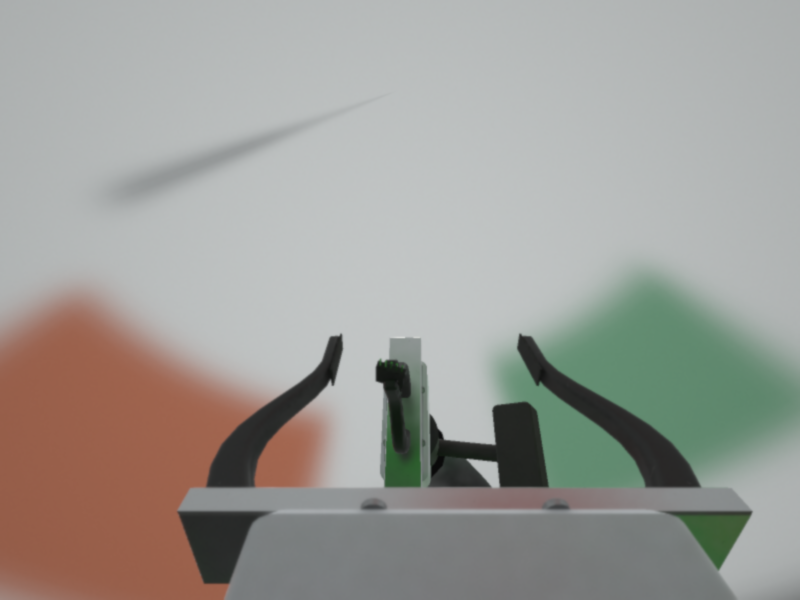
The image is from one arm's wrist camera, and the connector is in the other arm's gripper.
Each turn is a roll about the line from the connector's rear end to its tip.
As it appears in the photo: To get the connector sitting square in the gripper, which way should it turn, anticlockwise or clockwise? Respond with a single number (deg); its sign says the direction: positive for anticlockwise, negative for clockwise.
16

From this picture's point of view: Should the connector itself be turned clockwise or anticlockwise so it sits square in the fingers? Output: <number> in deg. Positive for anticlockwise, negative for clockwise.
16

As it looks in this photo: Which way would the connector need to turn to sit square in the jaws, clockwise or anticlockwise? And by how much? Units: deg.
anticlockwise, 16°
